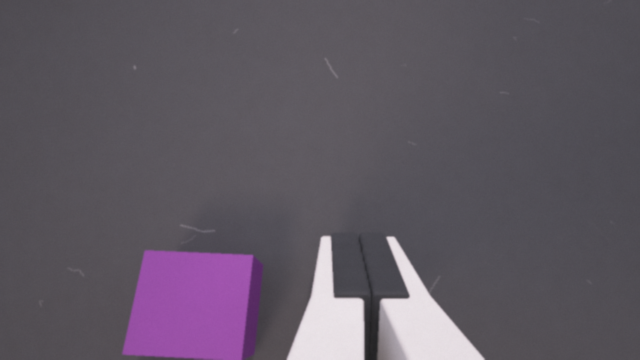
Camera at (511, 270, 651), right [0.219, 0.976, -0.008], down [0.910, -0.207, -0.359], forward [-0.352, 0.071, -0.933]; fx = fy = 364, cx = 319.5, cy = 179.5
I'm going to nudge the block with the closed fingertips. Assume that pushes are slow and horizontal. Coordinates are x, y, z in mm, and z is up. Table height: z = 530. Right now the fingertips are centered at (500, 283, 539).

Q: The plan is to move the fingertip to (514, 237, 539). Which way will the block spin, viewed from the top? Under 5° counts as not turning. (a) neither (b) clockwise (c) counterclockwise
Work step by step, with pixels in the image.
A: The push goes from (357, 273) to (211, 359).
In the image, it goes mostly left.
The center of mass is at (201, 304).
The push's line passes below the center of mass.
Pushing left, below the center of mass, turns it clockwise.
Answer: b
